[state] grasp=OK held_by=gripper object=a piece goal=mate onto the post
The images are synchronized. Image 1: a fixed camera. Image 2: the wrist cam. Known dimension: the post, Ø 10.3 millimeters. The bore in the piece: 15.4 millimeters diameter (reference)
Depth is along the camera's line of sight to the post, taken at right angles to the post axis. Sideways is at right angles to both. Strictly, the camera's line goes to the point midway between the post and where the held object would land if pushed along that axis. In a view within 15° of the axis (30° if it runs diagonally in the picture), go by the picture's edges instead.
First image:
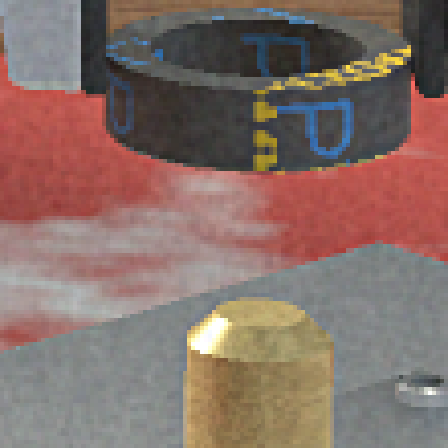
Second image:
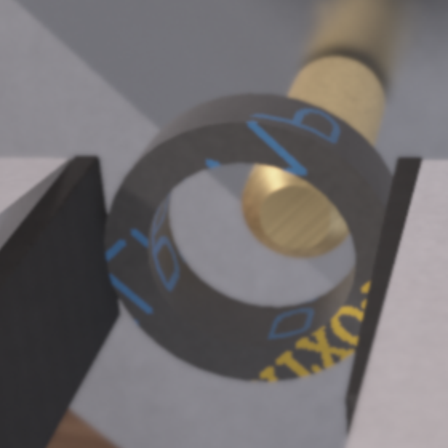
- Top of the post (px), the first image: [259, 313]
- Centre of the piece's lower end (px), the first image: [256, 130]
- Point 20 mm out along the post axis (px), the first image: [261, 44]
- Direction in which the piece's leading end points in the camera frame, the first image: [0.04, 0.98, 0.18]
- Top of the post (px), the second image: [295, 217]
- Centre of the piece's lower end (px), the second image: [267, 221]
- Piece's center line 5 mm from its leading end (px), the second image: [255, 250]
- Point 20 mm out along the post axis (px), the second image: [251, 335]
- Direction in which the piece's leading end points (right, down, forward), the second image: [0.00, -0.40, 0.92]
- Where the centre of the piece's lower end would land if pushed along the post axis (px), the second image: [292, 160]
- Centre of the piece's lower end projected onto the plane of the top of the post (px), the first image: [255, 289]
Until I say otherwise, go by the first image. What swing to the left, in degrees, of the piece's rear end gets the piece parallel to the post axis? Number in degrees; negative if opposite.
0
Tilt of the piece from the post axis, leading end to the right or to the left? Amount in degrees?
0°
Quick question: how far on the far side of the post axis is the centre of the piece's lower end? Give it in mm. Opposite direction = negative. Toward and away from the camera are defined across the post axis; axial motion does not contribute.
6
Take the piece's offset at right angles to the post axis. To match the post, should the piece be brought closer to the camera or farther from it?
Closer
